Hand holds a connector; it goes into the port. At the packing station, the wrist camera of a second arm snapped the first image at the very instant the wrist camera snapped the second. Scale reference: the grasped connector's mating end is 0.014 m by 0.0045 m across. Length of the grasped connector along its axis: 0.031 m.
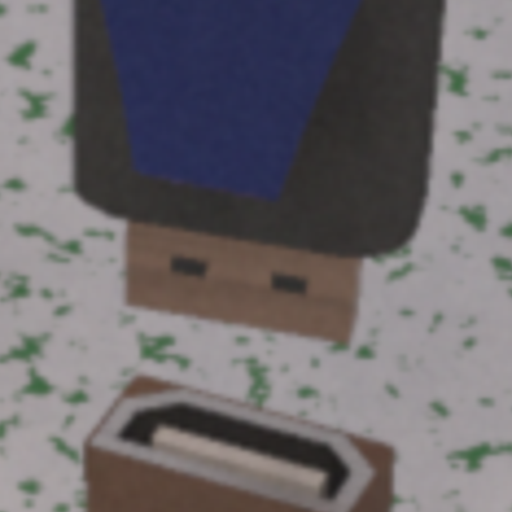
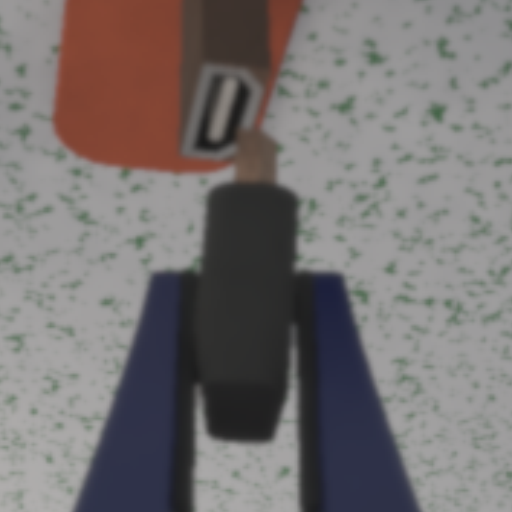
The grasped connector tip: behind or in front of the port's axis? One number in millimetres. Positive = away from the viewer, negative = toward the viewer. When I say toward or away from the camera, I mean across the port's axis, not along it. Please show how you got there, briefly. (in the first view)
The first view: tip at [244, 304], port at [239, 446]
The second view: tip at [257, 164], port at [223, 115]
Let g be the gap along the axis, d the offset away from the first view's camera, and s the offset to the right in the first view
s ≈ 0.1 mm
In the first view it looks 8.7 mm out along the axis: 0.78 g + 0.63 d = 8.7
In the second view it looks 3.9 mm across the axis (right is positive): 0.98 d + 0.21 s = 3.9
Solving: g = 8.0 mm, d = 4.0 mm
=> 4.0
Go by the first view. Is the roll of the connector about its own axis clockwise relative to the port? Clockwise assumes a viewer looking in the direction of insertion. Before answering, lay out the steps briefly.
Across its tip, its midline runs from [132, 285] to [356, 323]
Matched to the port, that would run from [140, 271] to [349, 338]
So it's rolled about 11° anticlockwise
=> no
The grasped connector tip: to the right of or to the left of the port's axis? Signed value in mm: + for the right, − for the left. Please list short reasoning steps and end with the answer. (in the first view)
Tip at [244, 304], port at [239, 446]
Gap along the axis ≈ 7.9 mm
Pushed straight in, it lands at [241, 406]
Its miss has a component of 1.7 px to the right
Scale that way ≈ 16.15 px/mm
Offset = 1.7 / 16.15 = 0.1 mm
=> 0.1
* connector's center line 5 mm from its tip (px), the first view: [247, 242]
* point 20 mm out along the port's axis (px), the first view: [245, 179]
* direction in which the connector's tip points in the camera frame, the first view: [0.01, 0.72, 0.69]
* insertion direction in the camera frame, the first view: [0.02, 0.78, 0.63]
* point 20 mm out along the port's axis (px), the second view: [223, 256]
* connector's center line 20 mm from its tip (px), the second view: [246, 319]
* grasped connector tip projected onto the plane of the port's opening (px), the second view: [256, 111]
